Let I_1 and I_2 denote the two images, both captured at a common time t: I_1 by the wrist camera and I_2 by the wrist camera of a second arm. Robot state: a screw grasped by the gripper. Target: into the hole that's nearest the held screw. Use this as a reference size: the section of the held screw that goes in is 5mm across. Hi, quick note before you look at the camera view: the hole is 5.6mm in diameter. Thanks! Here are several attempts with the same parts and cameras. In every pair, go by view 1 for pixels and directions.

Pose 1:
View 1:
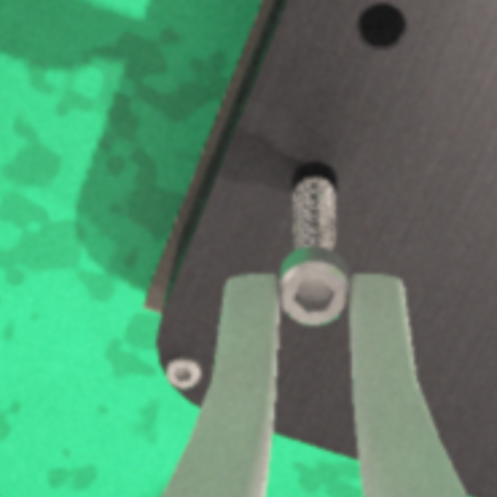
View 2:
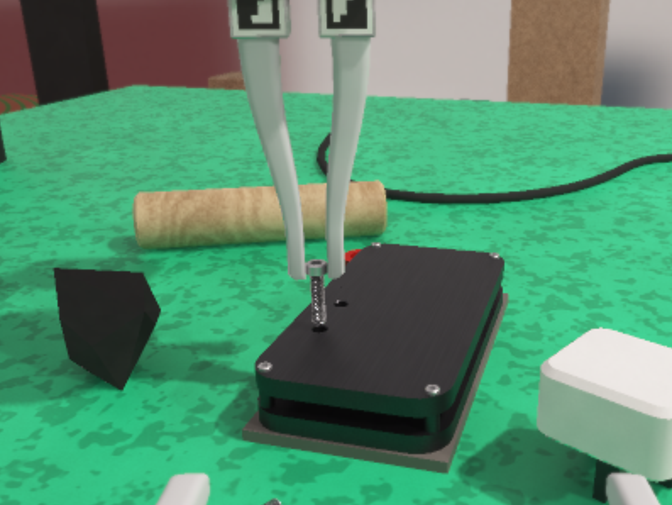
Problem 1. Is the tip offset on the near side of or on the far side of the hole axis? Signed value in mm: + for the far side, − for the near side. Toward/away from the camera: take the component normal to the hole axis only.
0.0

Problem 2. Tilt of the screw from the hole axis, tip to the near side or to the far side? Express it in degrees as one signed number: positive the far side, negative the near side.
0.0

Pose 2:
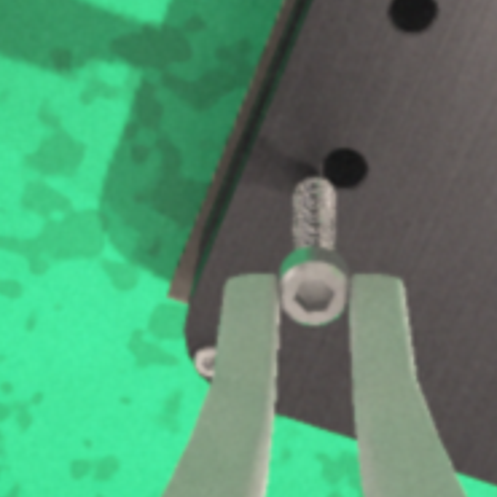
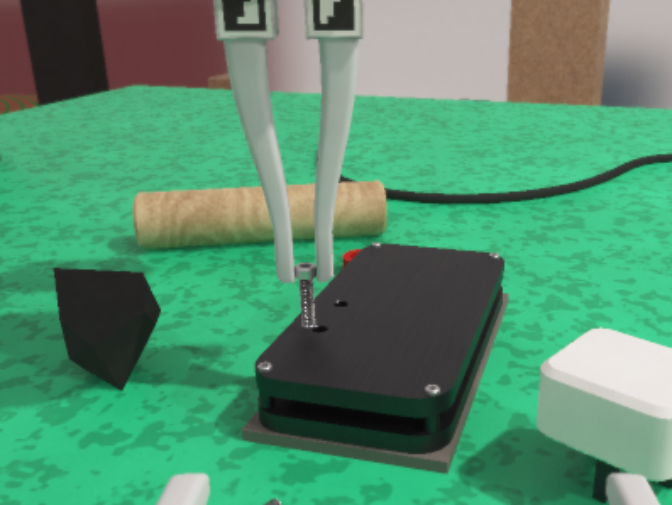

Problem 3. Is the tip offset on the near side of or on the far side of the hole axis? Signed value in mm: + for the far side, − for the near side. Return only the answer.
1.9

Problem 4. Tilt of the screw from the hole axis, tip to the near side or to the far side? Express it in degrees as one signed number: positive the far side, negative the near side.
0.0

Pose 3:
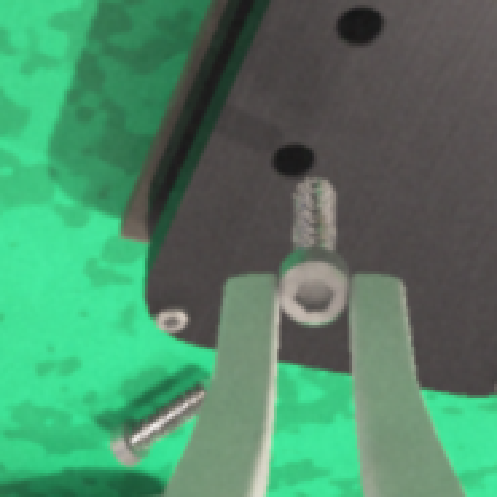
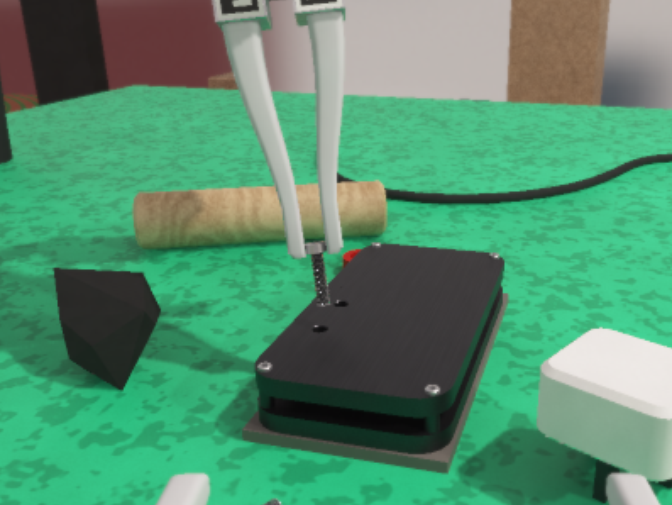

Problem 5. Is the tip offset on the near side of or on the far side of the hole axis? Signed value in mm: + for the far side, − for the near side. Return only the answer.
-1.8

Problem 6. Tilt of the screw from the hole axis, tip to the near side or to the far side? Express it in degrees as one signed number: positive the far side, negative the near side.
15.5

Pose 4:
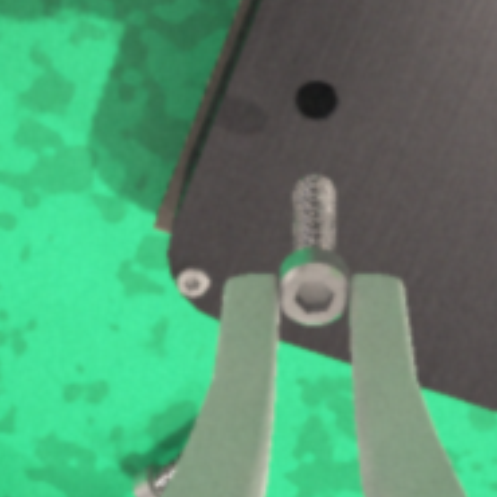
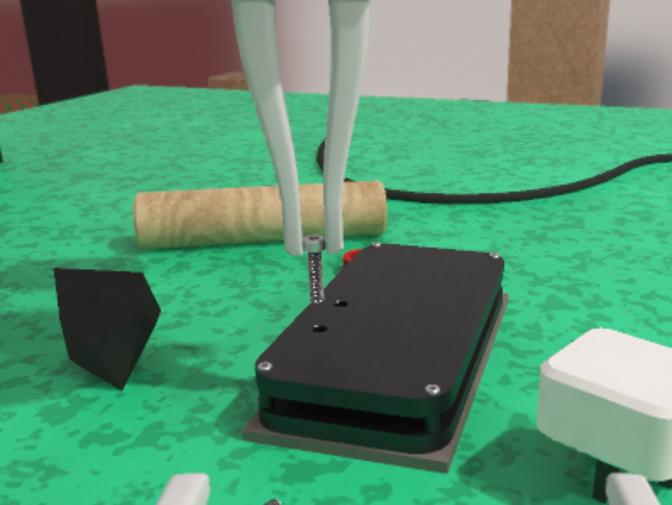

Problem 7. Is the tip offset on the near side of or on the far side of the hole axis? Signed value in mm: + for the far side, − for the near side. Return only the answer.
5.9

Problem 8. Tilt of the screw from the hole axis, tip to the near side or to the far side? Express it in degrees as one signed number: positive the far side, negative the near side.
0.0
